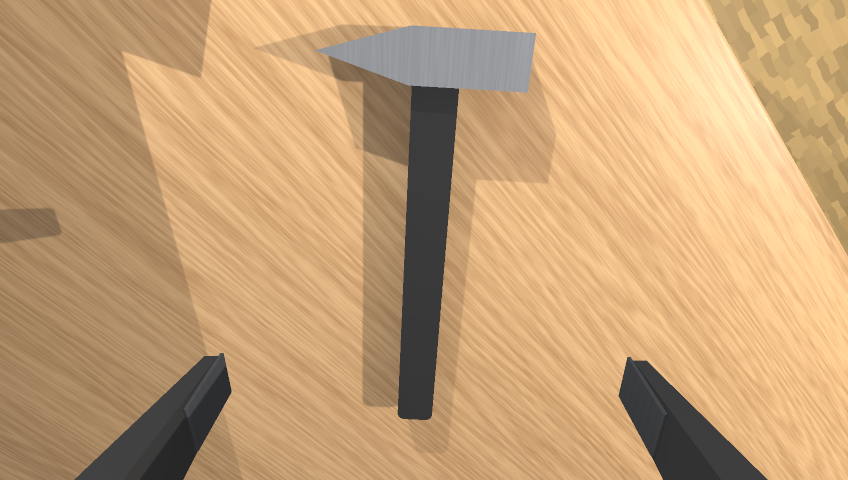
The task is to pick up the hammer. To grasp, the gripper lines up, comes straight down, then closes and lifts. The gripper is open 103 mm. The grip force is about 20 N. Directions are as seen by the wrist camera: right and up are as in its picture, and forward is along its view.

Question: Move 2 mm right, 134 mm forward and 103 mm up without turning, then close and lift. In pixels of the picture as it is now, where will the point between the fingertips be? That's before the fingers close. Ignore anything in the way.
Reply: [428, 118]

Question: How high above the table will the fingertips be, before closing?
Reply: 6 mm

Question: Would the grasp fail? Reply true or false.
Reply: false
